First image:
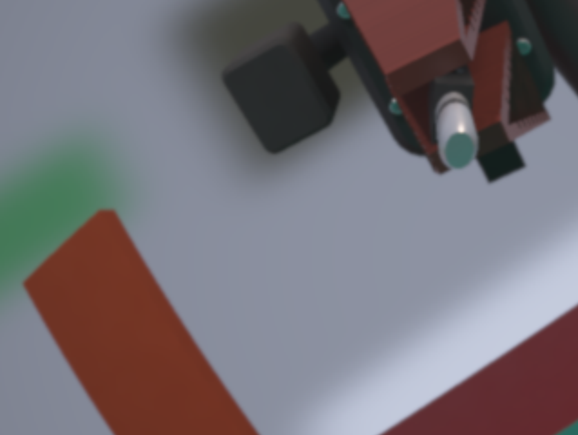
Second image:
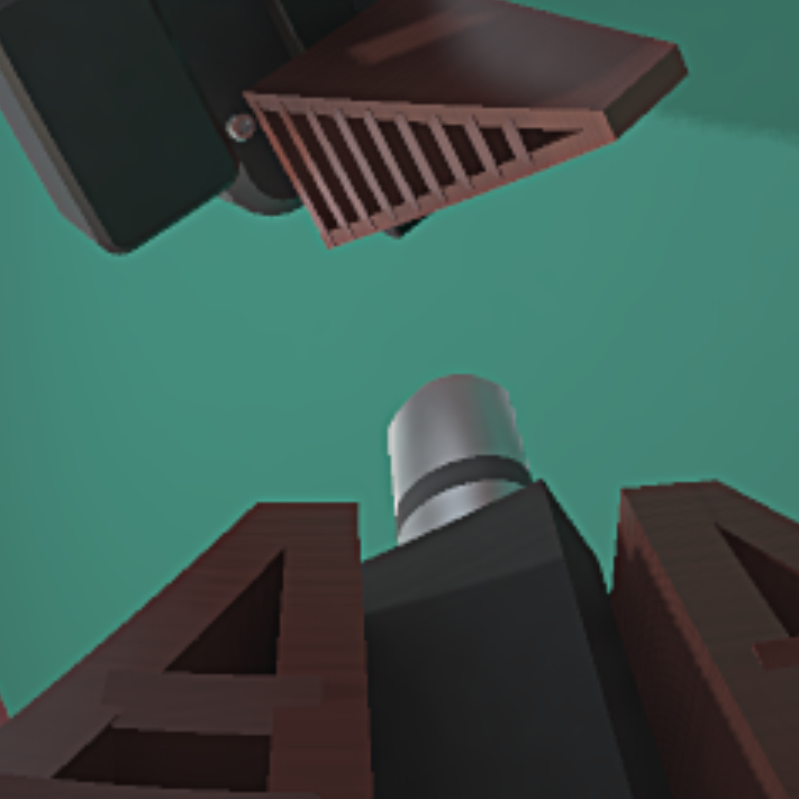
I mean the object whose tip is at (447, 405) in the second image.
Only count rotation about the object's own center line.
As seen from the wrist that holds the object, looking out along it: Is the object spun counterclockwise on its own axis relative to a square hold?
yes

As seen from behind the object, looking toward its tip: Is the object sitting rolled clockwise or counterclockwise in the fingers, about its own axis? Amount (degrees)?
29.7° counterclockwise

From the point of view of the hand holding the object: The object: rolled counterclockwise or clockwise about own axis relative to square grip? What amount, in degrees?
29.7° counterclockwise
